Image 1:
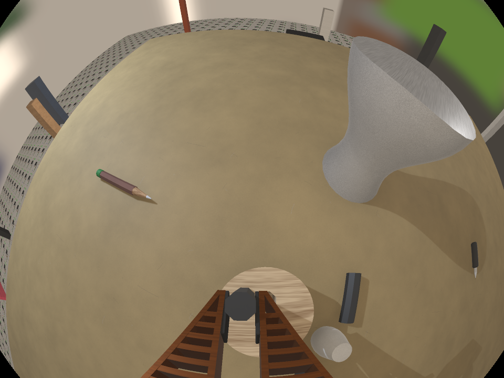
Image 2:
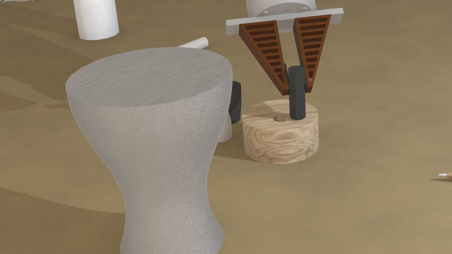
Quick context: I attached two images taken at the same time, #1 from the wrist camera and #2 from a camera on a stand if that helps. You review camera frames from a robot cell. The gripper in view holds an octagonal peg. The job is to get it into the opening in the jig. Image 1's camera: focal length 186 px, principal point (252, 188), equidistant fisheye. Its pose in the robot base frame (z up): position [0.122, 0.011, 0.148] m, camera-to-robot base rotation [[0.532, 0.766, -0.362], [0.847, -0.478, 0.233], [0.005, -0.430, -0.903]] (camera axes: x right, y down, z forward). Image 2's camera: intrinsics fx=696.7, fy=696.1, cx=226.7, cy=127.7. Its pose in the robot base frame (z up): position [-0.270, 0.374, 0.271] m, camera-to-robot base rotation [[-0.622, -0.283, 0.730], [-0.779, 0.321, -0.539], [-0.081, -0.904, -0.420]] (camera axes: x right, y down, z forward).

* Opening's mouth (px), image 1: (265, 301)
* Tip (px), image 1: (244, 297)
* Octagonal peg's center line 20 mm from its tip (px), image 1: (243, 300)
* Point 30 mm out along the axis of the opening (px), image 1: (269, 310)
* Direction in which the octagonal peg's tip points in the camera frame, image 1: [0.00, 0.47, 0.88]
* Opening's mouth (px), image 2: (281, 118)
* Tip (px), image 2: (297, 116)
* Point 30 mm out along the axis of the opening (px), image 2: (279, 86)
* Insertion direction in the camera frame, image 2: [0.08, 0.90, 0.42]
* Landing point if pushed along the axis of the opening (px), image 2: (297, 118)
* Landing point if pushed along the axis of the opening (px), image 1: (244, 296)
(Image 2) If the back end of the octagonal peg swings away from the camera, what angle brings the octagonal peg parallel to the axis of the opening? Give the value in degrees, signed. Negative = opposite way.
2
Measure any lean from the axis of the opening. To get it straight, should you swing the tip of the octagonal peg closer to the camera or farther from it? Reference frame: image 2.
closer
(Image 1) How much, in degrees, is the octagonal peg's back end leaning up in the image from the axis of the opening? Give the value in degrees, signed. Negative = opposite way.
2
